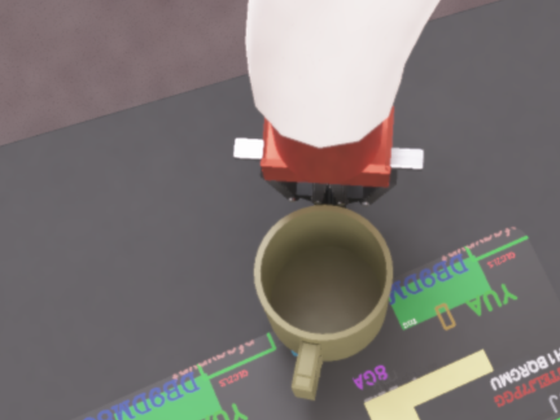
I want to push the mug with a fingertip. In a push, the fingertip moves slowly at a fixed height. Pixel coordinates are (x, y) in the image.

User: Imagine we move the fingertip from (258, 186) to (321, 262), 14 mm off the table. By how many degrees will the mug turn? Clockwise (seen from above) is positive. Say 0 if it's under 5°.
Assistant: 28

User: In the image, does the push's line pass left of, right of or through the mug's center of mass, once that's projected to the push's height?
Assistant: Right of it

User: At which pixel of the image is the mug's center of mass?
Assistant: (323, 298)
